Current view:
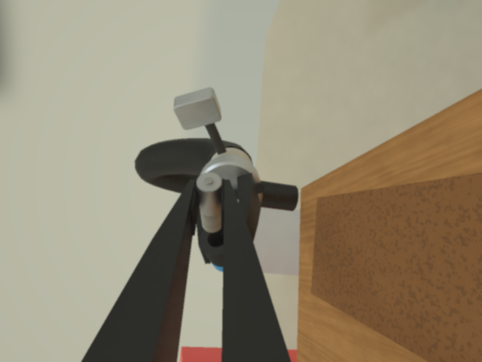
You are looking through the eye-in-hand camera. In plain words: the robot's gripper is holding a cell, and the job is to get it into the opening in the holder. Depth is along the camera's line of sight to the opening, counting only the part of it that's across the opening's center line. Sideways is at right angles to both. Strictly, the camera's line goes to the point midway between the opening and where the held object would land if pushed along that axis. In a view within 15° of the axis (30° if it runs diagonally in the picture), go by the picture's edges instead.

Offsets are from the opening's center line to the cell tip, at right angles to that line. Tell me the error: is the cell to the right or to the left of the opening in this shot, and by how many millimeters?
To the right, 1.6 millimeters
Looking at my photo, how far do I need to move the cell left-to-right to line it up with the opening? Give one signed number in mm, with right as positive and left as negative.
-1.6 mm
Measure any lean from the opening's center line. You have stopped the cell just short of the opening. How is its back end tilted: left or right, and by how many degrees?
Right, 11.6°
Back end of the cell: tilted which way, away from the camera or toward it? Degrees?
Toward the camera, 12.5°
